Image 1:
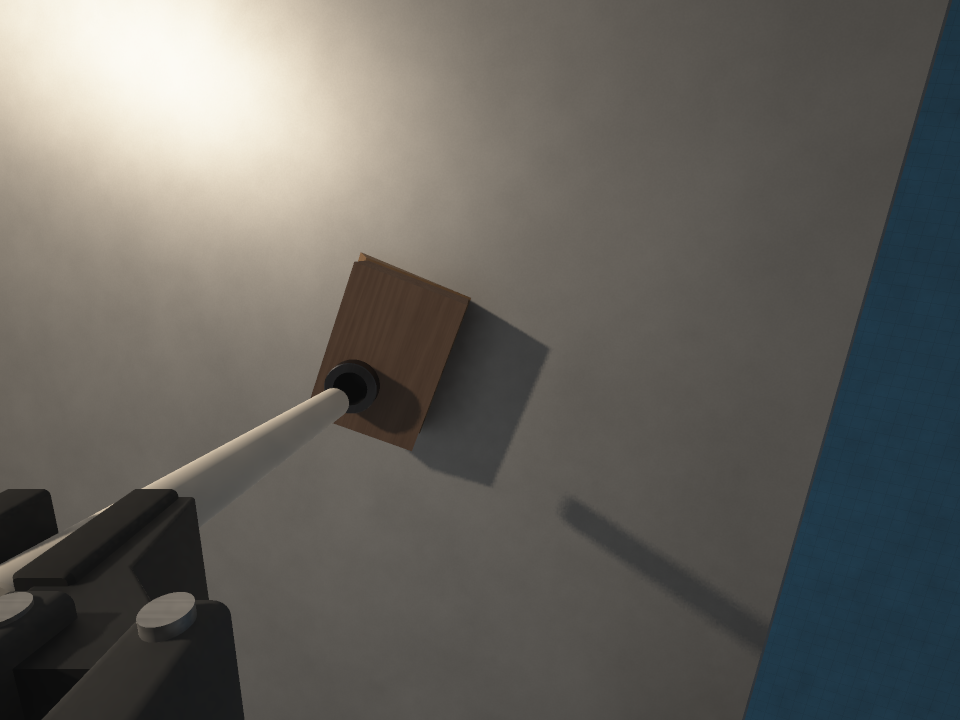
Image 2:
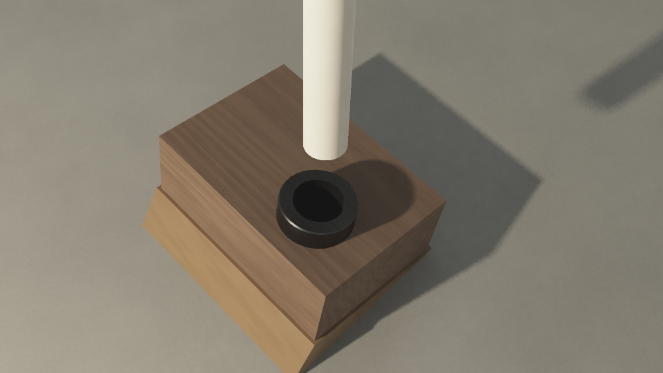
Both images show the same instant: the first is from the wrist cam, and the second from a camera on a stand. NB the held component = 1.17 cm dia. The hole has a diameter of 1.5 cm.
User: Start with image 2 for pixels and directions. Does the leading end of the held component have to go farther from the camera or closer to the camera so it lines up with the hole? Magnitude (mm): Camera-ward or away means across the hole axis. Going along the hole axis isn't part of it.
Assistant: 0 mm

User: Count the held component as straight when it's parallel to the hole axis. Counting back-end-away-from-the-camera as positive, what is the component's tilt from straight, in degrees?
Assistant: 2 degrees

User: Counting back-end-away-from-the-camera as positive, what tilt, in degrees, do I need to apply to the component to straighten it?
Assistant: -2 degrees

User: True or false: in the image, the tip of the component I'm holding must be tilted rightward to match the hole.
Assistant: False

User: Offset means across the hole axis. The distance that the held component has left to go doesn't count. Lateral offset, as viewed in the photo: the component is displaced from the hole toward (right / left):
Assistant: Left

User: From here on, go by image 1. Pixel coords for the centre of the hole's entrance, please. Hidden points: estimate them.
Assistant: (350, 388)

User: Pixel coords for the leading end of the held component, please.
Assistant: (333, 403)

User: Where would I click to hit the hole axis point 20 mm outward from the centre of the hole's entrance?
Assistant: (337, 402)

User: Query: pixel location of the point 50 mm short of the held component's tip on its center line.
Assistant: (283, 436)

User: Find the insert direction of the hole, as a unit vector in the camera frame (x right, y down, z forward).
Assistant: [0.00, -0.22, 0.98]

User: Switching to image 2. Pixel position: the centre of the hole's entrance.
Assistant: (318, 200)

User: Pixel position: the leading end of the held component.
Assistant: (325, 144)

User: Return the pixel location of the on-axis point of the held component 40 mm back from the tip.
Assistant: (328, 21)

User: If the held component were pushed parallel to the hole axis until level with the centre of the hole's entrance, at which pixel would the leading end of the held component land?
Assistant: (314, 198)

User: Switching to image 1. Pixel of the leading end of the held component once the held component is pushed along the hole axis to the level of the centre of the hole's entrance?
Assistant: (349, 386)

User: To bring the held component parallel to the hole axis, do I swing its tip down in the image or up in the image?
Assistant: up
